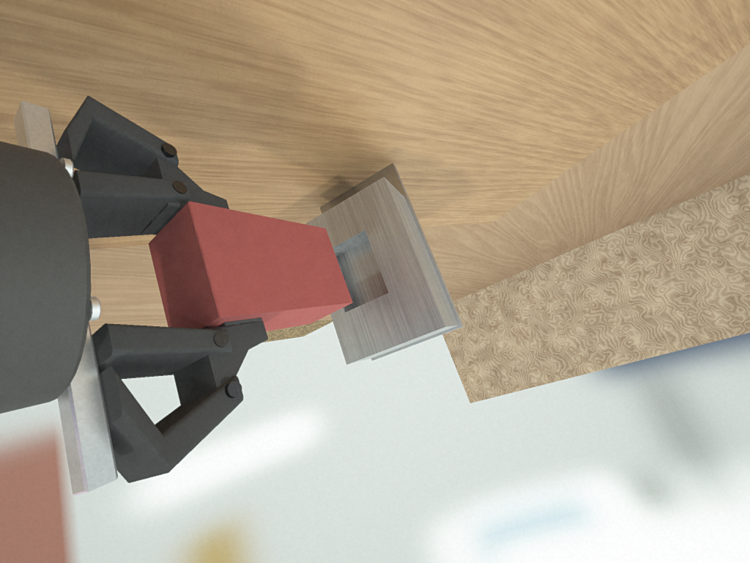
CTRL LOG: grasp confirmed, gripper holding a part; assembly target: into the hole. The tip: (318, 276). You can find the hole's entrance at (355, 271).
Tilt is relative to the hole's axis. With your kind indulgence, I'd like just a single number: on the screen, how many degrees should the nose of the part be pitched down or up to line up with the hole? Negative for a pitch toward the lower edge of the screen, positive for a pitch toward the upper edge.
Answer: -8°
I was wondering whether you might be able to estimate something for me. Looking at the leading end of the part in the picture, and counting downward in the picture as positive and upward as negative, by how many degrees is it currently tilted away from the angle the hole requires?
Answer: -8°
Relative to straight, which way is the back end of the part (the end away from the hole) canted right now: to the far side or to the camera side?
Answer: Far side
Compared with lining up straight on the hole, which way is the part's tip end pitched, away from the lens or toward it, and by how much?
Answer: Toward the lens, 5°
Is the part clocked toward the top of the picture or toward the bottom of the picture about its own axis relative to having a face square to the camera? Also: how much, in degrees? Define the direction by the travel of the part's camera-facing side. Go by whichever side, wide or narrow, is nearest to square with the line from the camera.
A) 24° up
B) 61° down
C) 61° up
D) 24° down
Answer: A
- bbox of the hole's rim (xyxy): [325, 230, 388, 312]
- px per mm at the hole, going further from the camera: 1.4
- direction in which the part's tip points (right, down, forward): [0.53, -0.01, 0.85]
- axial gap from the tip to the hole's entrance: 35.8 mm
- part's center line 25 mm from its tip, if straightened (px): (286, 270)
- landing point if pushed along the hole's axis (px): (351, 283)
